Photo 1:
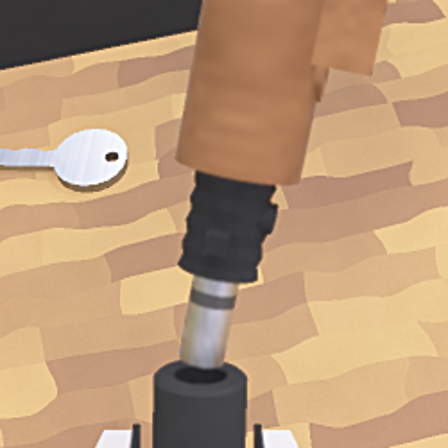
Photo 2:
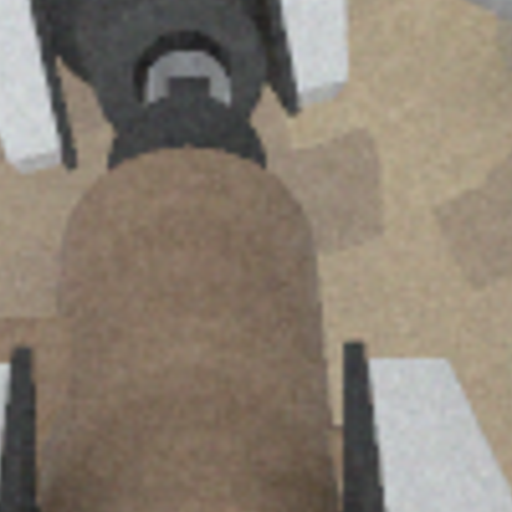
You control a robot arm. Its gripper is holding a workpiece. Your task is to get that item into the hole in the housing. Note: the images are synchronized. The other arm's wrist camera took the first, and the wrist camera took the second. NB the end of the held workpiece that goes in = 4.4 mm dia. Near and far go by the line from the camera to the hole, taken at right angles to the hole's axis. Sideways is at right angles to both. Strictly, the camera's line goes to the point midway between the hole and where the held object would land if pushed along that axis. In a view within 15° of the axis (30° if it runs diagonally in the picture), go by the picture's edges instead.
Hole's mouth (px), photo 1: (200, 374)
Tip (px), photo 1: (200, 360)
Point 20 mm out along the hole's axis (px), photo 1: (204, 167)
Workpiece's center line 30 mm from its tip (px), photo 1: (261, 44)
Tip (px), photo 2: (186, 87)
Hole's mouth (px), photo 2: (182, 77)
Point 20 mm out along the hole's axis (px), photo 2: (252, 245)
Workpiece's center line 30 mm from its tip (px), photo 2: (189, 397)
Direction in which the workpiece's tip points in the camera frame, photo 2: [-0.01, -0.33, 0.94]
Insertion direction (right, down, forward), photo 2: [-0.17, -0.28, 0.94]
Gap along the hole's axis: 1.4 mm
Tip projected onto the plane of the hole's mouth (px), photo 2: (182, 76)
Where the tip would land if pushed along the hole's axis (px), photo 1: (200, 374)
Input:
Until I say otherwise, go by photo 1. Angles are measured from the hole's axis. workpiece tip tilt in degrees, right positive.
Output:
-9
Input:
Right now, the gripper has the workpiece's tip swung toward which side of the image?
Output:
Left
